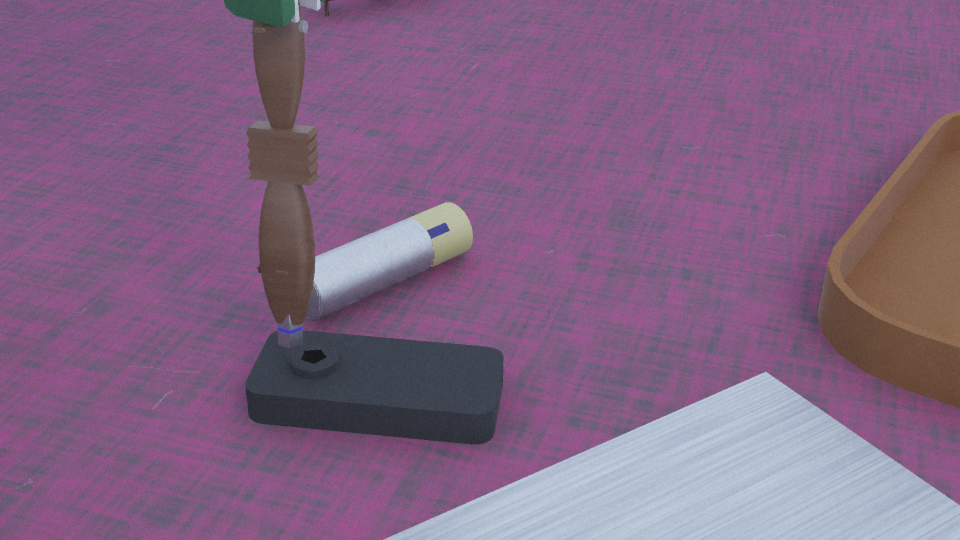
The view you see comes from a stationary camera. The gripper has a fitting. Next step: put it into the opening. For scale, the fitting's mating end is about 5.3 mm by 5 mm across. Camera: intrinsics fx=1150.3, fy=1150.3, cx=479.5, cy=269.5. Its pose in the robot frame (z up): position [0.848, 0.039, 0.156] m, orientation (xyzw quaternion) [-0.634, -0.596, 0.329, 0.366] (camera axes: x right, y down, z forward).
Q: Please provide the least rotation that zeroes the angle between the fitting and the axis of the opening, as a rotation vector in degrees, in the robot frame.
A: [1, 6, 0]

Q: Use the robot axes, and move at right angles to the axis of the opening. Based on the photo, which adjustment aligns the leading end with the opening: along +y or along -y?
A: +y

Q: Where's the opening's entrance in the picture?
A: [313, 355]

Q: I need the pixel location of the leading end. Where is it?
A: [290, 342]

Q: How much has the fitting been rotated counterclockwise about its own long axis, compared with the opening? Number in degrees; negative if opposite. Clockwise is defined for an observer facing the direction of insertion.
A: -5

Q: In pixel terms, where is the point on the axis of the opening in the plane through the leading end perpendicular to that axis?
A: [312, 336]

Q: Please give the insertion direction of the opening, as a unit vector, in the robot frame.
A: [0.00, 0.00, -1.00]

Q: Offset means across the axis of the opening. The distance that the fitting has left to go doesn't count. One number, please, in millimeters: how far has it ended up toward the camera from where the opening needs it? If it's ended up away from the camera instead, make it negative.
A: +1.8 mm

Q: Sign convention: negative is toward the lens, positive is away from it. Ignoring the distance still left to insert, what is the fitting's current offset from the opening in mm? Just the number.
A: -1.8

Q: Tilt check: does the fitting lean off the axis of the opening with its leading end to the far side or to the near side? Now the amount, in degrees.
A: near side, 6°

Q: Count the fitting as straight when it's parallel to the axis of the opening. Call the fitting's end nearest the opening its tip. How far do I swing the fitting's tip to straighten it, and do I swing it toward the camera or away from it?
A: 6°, away from the camera

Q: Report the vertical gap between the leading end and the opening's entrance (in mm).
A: 5.1 mm

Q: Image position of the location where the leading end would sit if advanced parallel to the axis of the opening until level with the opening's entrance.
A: [292, 362]

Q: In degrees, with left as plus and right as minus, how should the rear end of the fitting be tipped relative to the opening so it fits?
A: +2°

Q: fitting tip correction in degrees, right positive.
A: 2

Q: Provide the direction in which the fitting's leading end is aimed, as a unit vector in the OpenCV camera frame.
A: [-0.03, 0.91, 0.42]

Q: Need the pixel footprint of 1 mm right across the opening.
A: 4.6
